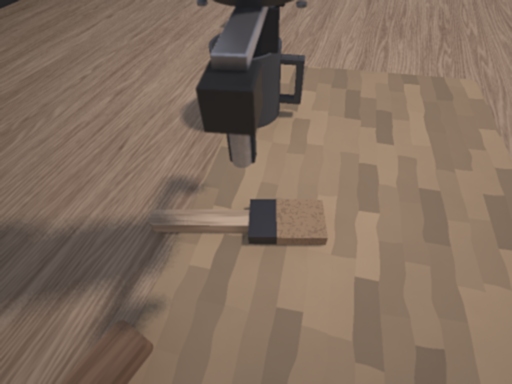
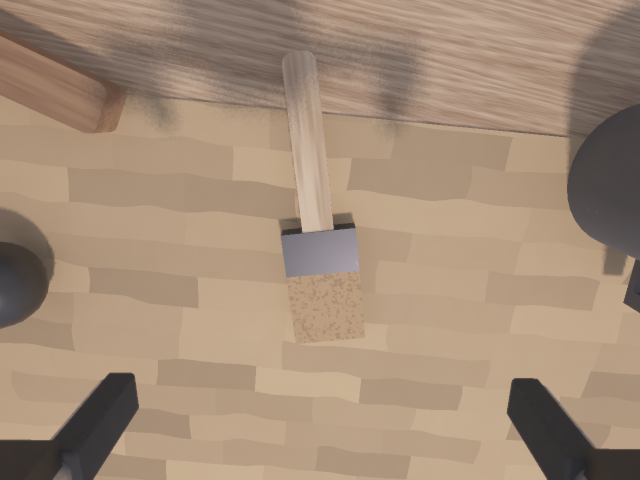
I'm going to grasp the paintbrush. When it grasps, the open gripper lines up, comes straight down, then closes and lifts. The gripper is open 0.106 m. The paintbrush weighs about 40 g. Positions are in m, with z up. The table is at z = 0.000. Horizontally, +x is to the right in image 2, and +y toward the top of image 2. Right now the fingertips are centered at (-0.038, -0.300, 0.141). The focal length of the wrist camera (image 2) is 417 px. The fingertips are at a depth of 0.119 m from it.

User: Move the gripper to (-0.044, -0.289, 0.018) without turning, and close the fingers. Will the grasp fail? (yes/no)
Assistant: yes

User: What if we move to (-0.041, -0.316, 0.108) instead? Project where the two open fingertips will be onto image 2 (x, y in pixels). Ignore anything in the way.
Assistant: (173, 370) and (457, 374)

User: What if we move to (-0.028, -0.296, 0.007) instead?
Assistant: (252, 241) and (431, 243)
